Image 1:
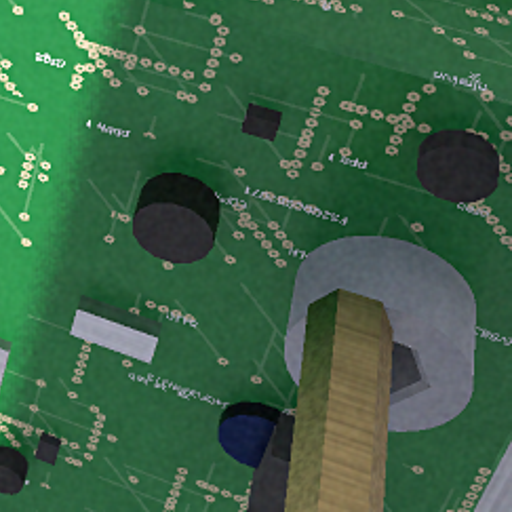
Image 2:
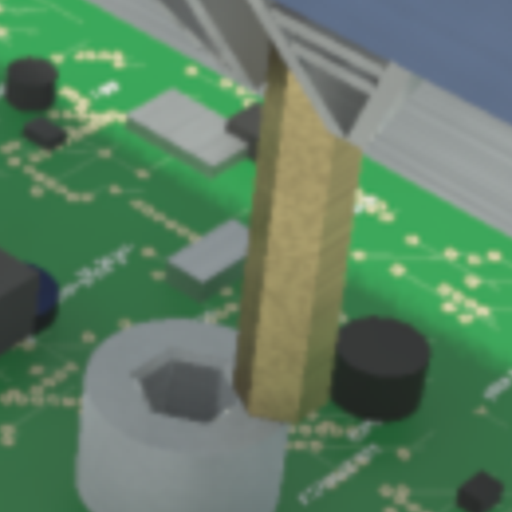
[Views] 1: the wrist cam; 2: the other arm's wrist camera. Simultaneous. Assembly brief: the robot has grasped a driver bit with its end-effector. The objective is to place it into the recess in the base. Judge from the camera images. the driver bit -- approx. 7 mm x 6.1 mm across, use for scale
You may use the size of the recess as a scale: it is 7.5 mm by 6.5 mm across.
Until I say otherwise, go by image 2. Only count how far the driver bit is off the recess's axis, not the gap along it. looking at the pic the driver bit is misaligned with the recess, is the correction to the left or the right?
to the left

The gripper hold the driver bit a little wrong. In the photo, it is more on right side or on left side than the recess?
Right side

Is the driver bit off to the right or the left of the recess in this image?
The right
